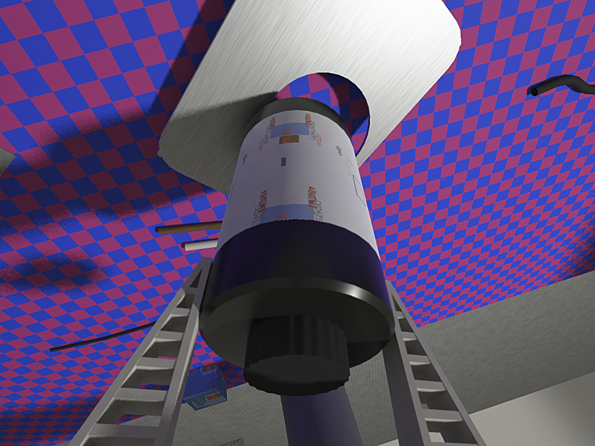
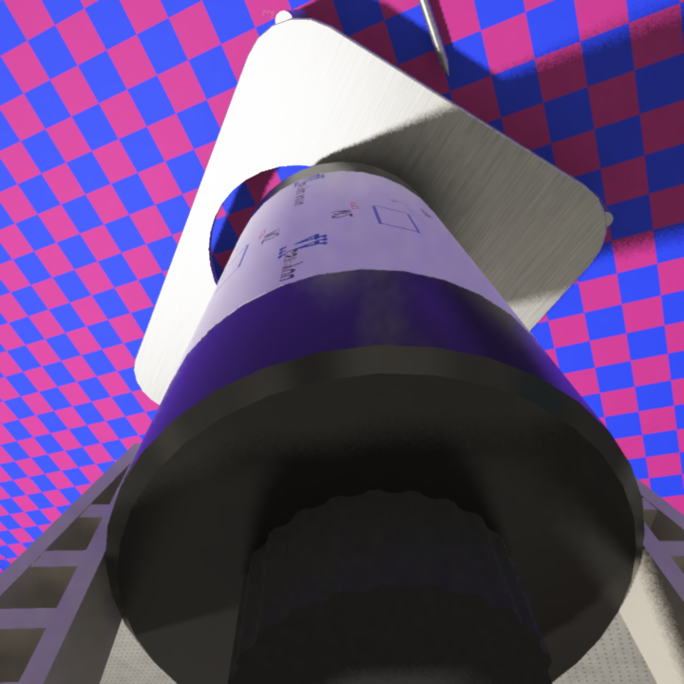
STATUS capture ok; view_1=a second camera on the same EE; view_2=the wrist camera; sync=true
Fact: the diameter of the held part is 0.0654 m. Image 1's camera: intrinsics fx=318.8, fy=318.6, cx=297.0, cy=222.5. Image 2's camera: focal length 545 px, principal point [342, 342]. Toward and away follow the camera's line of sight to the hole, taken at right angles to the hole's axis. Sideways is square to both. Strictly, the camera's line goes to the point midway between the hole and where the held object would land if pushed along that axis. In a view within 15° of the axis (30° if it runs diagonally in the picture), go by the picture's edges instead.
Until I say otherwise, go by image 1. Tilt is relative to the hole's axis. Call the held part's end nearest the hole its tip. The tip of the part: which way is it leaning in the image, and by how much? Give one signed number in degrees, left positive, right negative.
-13°
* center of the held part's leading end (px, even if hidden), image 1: [297, 148]
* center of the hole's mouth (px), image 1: [317, 132]
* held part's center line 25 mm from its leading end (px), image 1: [297, 172]
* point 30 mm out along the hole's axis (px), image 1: [331, 154]
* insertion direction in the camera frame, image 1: [-0.23, -0.62, 0.75]
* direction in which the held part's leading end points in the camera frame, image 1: [0.00, -0.69, 0.72]
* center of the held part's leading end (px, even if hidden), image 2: [342, 266]
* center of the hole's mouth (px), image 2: [306, 269]
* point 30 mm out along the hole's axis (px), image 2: [283, 310]
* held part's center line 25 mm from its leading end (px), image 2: [345, 295]
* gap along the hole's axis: 10.9 mm
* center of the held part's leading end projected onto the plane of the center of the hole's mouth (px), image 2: [347, 253]
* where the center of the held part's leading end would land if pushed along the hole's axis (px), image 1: [293, 141]
